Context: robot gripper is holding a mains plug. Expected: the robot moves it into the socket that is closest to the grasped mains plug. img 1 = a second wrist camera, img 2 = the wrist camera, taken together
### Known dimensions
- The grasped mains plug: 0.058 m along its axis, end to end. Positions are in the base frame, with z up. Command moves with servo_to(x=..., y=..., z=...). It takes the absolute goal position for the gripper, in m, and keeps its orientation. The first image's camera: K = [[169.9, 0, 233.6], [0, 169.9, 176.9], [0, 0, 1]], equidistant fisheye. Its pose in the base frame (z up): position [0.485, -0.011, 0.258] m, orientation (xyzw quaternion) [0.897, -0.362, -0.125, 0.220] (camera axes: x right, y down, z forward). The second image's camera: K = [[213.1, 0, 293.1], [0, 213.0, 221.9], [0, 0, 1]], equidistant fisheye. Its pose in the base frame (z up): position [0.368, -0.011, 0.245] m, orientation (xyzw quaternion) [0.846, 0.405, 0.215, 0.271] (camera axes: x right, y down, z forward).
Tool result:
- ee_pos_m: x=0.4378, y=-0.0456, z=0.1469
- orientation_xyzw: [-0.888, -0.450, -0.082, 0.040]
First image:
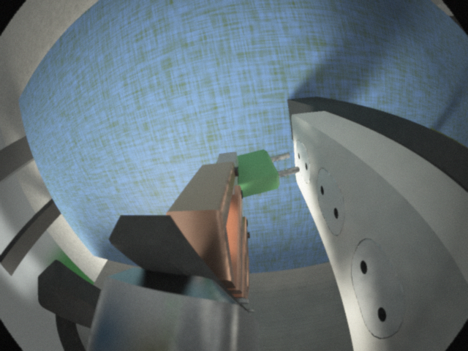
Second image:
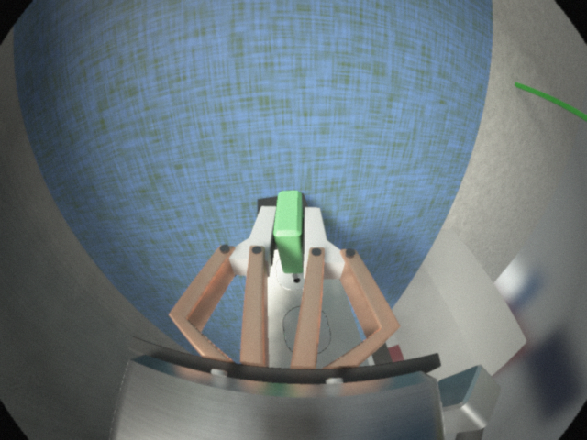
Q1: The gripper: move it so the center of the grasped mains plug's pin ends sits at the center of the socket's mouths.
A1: servo_to(x=0.4429, y=-0.0498, z=0.1464)
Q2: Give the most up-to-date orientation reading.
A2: [-0.888, -0.450, -0.082, 0.040]
